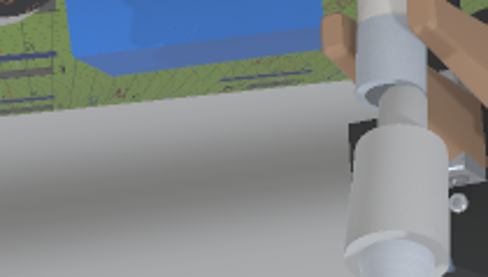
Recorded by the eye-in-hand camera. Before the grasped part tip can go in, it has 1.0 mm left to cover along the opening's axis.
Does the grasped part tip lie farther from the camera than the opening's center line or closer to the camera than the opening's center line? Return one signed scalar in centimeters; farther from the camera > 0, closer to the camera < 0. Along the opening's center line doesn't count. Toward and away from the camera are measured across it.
-0.11
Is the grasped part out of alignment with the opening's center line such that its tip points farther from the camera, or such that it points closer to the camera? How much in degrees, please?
12° farther
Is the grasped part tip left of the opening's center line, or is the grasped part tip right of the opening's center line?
right
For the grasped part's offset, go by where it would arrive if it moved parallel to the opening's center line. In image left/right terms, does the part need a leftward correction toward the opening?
Yes
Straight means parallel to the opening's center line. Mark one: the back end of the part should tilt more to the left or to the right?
right
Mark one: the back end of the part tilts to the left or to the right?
left
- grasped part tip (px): (403, 98)
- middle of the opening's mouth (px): (390, 96)
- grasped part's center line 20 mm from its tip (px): (400, 187)
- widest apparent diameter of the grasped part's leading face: 42 px
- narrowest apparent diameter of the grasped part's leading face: 28 px
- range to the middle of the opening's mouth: 18.5 cm
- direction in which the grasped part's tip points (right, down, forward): [0.01, -0.76, 0.65]
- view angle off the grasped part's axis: 49°
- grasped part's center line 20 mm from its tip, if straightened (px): (403, 200)
